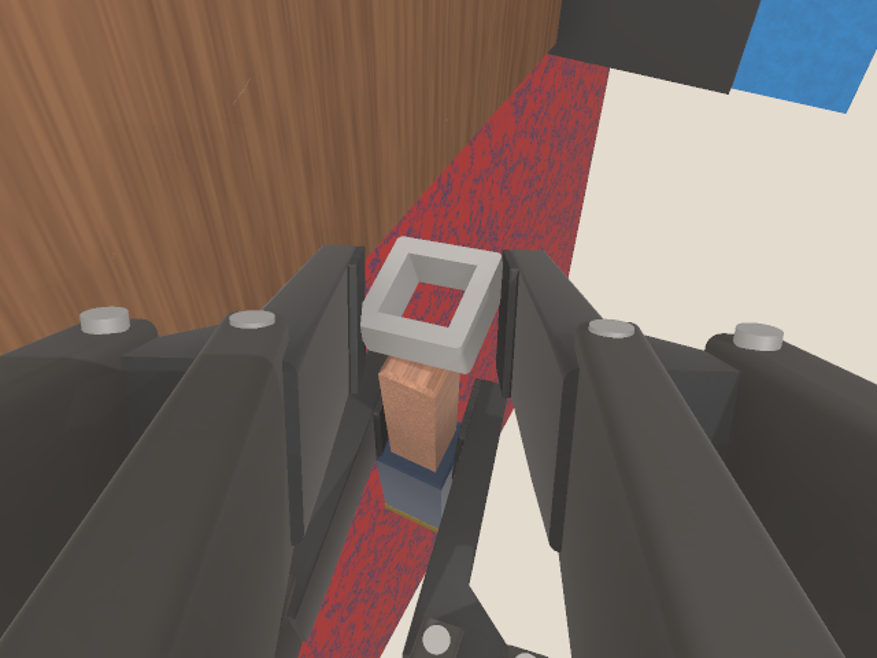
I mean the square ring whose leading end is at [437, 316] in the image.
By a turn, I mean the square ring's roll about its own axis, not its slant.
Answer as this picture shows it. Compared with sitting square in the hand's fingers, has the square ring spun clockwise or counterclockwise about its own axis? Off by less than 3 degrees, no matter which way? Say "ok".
Clockwise
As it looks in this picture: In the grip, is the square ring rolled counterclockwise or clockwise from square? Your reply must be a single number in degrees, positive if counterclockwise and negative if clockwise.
-22
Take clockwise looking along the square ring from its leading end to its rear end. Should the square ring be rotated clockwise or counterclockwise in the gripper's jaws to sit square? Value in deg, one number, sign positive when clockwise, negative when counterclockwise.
22
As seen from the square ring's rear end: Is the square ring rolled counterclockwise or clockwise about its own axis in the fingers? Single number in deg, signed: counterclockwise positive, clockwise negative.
-22
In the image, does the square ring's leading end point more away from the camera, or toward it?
Away
